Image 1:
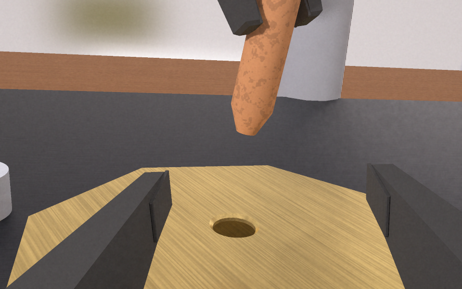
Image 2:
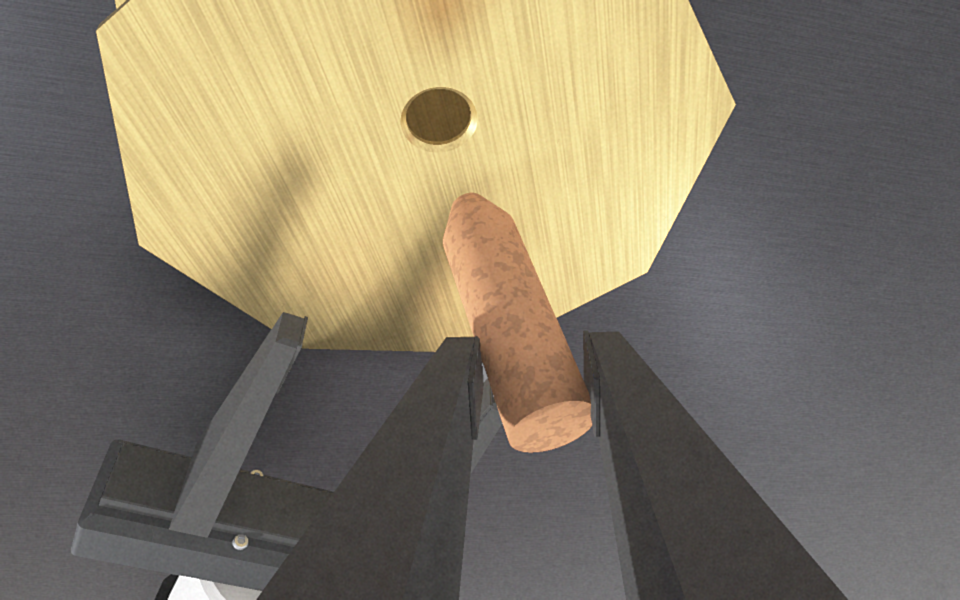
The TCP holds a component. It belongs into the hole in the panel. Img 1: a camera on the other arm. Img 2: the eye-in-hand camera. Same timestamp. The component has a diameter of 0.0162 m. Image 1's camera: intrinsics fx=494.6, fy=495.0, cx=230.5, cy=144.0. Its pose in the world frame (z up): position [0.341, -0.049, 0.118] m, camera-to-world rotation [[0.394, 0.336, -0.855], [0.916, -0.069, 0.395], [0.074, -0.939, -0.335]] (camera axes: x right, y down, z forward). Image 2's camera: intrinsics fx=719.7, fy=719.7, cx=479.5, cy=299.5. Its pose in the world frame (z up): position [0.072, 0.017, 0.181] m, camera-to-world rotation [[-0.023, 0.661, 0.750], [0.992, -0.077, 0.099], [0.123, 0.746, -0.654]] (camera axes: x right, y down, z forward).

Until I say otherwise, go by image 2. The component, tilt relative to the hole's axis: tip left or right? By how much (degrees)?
left, 8.0°
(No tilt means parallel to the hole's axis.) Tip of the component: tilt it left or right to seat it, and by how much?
Right by 8.0°
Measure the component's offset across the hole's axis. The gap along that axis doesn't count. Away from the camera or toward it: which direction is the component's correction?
Away from the camera.
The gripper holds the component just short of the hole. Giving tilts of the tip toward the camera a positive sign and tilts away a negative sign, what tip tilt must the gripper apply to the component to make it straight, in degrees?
-2.3°
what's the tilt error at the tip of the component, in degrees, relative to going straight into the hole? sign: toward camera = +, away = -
+2.3°
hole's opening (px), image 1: x=234, y=224
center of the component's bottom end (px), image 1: x=246, y=132
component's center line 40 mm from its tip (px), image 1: x=270, y=28
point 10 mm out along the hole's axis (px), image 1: x=236, y=202
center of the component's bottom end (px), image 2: x=468, y=205
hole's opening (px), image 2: x=439, y=121
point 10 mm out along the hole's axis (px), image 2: x=442, y=144
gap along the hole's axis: 37.9 mm
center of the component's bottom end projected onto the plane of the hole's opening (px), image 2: x=451, y=108
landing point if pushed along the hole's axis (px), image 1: x=238, y=219
